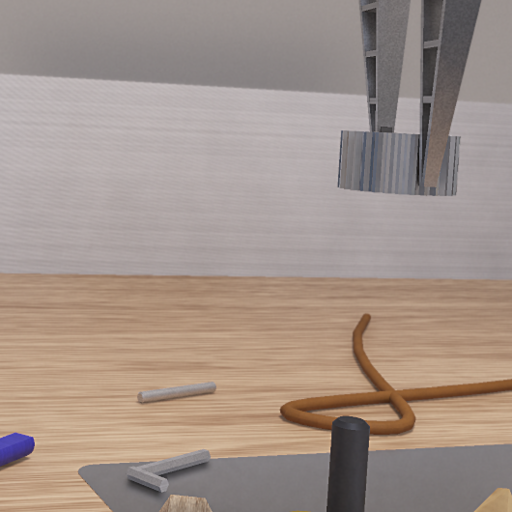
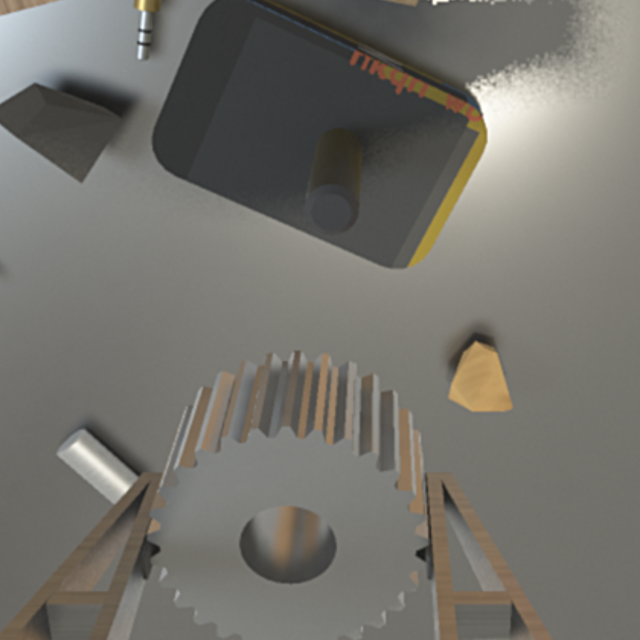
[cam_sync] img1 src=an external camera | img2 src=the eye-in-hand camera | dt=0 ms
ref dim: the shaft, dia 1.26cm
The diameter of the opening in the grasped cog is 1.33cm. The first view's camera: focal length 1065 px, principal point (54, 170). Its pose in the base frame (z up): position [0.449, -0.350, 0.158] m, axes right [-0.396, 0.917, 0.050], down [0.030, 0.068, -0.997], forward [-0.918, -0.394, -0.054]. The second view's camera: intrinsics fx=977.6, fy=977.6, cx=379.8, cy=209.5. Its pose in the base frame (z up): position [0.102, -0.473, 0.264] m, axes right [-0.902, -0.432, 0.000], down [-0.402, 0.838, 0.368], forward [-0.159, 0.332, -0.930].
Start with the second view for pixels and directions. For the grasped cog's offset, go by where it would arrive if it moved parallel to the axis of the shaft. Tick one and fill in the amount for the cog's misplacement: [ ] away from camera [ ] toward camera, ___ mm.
Away from camera, 10 mm
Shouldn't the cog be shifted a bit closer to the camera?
Yes
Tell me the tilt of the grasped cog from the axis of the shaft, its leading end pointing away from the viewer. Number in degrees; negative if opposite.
0
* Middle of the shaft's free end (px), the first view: (351, 419)
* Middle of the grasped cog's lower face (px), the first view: (395, 190)
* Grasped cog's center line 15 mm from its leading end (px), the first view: (398, 146)
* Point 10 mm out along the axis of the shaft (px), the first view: (353, 391)
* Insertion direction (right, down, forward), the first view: [-0.05, 1.00, 0.05]
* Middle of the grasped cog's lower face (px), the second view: (299, 459)
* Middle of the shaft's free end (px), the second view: (331, 212)
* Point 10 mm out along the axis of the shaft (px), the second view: (329, 229)
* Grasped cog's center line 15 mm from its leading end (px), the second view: (290, 523)
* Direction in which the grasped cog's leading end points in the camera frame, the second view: [0.00, -0.37, 0.93]
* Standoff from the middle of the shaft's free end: 79 mm
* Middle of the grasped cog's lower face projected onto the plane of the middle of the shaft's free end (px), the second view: (325, 251)
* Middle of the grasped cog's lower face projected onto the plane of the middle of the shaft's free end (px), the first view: (380, 422)
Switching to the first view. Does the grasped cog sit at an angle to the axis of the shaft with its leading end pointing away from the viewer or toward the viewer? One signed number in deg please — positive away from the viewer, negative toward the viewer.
0
